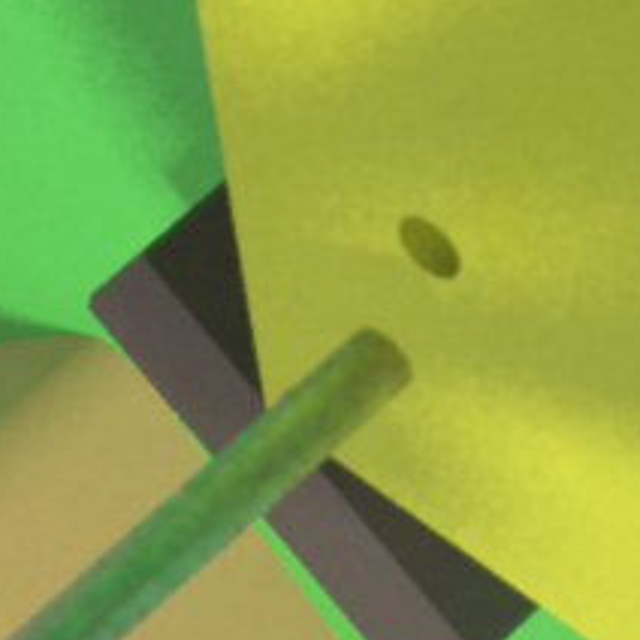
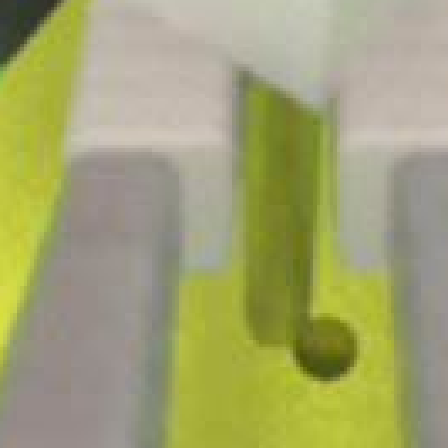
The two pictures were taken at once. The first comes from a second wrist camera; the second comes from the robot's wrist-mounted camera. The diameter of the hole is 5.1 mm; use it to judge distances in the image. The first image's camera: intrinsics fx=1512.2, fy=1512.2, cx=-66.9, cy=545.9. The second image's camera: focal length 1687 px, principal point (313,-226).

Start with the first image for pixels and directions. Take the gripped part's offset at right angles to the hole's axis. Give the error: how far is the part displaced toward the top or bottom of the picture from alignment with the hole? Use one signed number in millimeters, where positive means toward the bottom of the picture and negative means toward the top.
+3.3 mm

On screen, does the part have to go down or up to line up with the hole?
Up

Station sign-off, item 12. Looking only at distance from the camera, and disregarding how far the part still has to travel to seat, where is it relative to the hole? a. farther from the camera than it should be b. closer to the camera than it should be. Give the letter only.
a
